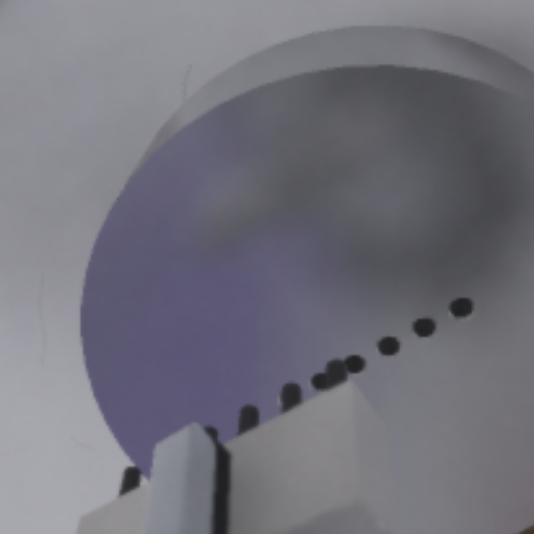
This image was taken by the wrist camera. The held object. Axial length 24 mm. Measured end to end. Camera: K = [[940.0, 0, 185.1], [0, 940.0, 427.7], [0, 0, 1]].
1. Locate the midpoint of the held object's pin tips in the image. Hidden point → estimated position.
(228, 423)
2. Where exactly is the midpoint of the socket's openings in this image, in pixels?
(371, 356)
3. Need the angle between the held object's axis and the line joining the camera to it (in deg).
37
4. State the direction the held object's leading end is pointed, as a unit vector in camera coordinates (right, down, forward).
[0.09, -0.61, 0.79]
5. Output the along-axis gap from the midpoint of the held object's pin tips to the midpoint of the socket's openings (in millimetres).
27.9
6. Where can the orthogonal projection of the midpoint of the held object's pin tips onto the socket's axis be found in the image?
(370, 491)
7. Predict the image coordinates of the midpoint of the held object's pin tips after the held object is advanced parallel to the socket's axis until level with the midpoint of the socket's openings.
(256, 299)
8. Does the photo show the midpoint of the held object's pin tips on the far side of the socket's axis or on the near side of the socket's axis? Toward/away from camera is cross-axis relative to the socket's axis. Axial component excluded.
near side
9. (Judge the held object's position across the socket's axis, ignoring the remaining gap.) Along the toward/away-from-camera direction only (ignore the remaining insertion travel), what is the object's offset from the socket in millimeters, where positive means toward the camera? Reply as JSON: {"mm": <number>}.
{"mm": 6.7}
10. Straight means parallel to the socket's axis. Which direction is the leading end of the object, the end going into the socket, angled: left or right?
left
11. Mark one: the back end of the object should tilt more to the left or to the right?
left
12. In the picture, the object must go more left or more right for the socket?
More right
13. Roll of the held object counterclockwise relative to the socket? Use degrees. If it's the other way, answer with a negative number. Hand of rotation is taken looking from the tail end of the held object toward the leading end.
-1
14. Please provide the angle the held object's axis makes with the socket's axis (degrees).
5
